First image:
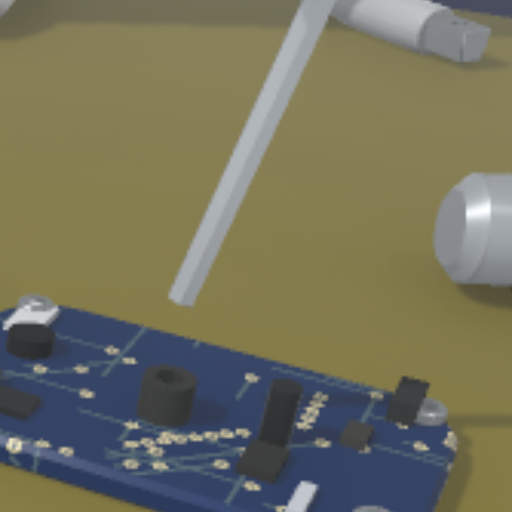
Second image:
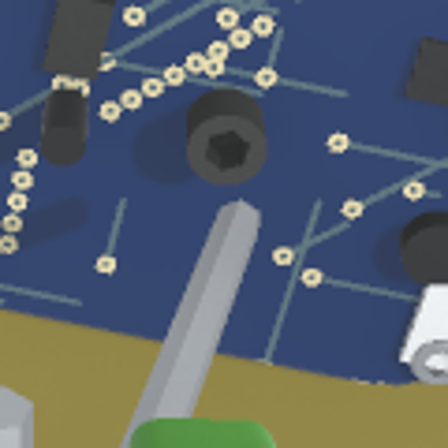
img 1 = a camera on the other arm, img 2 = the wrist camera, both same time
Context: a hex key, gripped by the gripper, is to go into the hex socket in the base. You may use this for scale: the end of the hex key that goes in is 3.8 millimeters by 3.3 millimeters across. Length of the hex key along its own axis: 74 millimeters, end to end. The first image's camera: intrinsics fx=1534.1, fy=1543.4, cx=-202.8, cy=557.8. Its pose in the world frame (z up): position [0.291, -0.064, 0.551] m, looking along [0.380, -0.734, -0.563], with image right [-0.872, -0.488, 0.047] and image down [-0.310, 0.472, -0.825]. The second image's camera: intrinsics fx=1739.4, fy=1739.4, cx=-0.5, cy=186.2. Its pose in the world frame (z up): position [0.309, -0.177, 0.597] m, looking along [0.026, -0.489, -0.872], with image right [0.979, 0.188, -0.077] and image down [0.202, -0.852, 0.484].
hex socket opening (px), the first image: (170, 377)
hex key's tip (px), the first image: (180, 299)
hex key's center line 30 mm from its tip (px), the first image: (281, 80)
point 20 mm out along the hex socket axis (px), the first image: (200, 231)
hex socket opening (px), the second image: (226, 150)
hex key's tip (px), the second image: (239, 218)
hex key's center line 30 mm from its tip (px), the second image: (167, 403)
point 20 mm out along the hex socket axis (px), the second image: (236, 269)
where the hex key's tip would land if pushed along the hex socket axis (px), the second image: (234, 160)
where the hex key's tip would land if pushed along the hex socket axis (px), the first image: (165, 373)
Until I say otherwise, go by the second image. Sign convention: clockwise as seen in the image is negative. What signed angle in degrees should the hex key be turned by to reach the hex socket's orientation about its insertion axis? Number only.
-11.4
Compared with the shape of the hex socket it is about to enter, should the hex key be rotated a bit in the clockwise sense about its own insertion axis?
Yes
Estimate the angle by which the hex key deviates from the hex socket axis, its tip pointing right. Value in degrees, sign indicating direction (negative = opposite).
11.5
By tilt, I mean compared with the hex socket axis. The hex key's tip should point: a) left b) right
a
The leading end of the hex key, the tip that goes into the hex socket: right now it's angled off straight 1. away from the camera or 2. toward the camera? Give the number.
1
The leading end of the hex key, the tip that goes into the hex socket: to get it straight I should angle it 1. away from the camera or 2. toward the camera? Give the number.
2
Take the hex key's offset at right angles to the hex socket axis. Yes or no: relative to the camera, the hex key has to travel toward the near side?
Yes
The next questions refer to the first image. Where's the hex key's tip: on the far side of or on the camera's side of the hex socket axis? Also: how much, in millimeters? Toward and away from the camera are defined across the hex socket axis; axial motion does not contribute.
far side, 0.9 mm
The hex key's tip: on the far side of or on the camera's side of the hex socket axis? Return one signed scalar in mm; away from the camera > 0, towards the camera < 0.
0.9
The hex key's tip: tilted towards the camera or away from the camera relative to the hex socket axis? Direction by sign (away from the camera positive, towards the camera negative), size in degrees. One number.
4.3
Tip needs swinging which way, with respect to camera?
Toward the camera.
